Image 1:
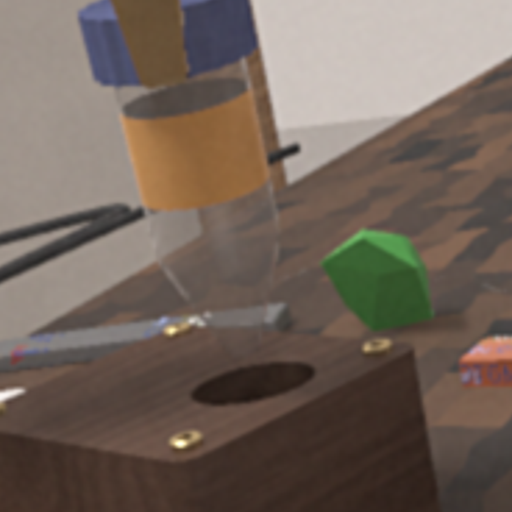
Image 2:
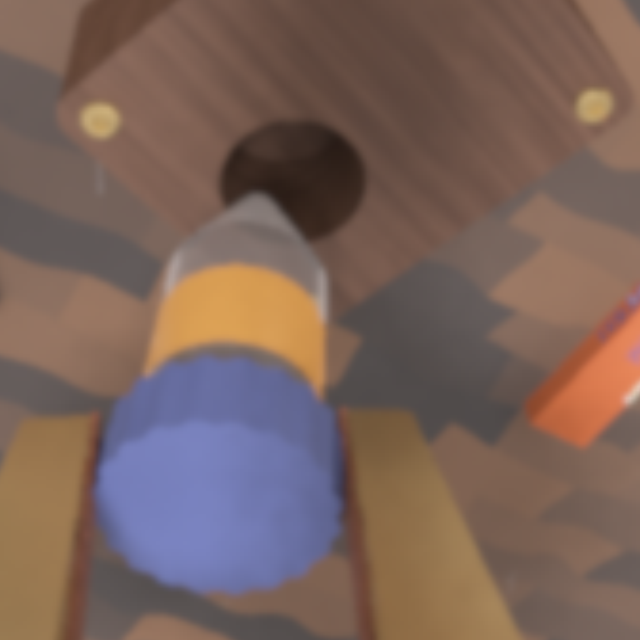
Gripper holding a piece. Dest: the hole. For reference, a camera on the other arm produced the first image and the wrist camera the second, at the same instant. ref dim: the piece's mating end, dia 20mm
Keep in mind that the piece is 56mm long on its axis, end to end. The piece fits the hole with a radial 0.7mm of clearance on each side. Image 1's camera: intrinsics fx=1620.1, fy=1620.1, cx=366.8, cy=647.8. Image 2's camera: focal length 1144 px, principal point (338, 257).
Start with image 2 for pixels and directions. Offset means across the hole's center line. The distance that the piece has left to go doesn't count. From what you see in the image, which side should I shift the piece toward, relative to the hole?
The right
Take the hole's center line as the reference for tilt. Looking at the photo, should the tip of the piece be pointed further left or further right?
It should be pointed further left.
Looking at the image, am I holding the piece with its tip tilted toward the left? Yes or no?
No
